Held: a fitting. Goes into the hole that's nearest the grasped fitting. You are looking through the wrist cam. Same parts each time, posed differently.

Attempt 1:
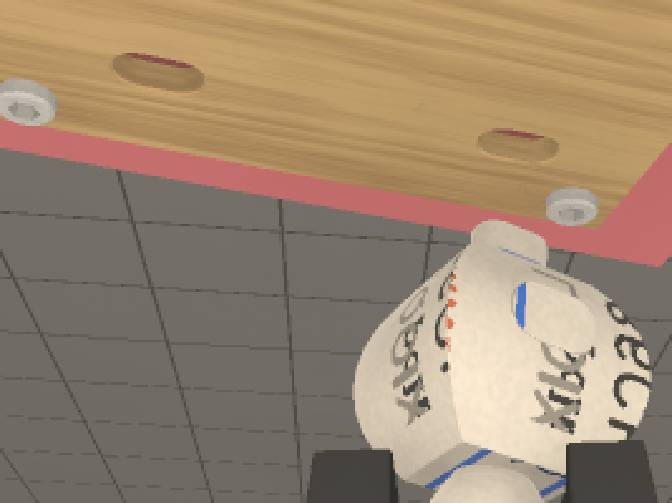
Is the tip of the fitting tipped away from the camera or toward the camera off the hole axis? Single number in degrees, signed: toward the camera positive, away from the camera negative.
-6
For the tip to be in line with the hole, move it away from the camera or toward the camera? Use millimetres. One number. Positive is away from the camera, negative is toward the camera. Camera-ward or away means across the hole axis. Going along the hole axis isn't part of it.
-2.5
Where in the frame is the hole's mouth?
(518, 147)

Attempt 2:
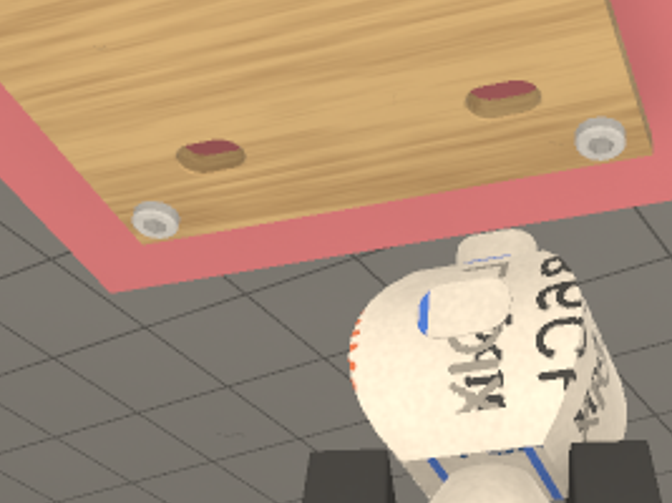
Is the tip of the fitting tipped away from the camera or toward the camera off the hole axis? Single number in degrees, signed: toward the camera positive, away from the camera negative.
0
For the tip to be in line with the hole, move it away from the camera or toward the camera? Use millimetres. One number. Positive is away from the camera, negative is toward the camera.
0.0
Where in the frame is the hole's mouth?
(502, 101)

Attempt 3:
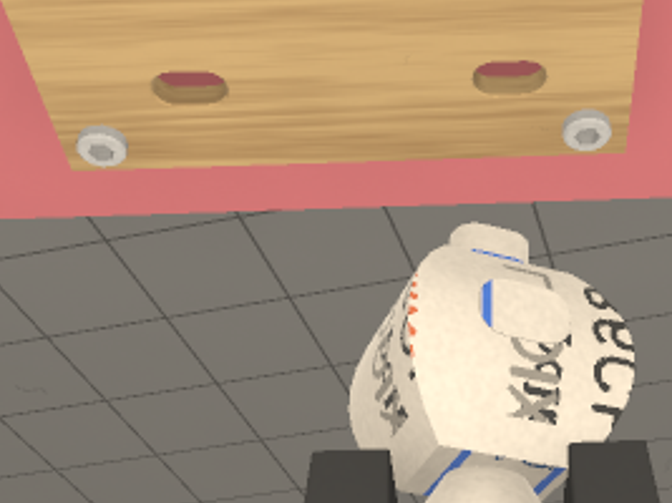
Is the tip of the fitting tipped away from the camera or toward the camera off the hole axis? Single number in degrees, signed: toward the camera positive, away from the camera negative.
3
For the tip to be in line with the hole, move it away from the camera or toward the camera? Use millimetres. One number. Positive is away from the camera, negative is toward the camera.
2.3
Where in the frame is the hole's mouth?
(509, 79)
